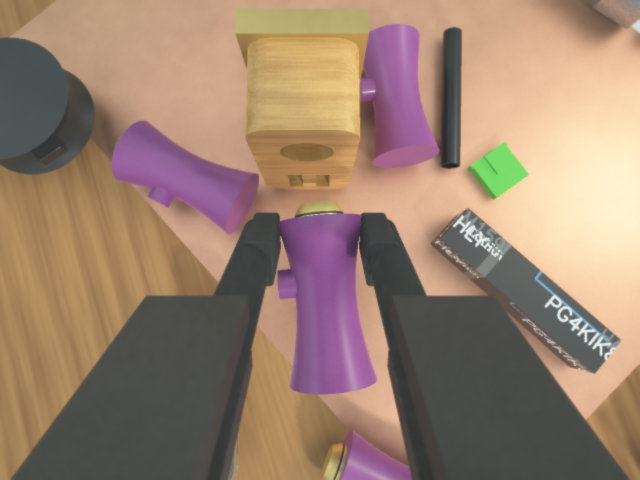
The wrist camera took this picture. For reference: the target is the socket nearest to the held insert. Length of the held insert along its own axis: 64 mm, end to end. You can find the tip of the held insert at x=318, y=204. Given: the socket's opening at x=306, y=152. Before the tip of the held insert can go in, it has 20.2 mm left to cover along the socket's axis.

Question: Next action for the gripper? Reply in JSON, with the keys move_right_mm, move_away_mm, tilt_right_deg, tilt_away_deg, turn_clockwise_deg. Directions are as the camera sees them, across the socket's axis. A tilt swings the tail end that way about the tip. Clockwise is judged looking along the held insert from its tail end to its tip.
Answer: {"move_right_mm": -4.2, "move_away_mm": 1.5, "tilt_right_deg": -5, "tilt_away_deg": -4, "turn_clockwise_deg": 0}
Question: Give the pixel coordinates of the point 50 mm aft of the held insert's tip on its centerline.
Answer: x=330, y=342
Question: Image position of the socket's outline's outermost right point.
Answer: x=333, y=152
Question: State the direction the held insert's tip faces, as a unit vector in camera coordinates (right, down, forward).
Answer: [-0.09, -0.99, 0.07]
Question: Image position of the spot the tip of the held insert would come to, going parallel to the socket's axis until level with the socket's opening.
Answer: x=318, y=151
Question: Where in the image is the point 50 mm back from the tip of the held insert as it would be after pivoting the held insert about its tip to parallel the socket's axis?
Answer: x=318, y=343
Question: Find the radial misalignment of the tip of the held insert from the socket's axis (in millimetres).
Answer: 4 mm
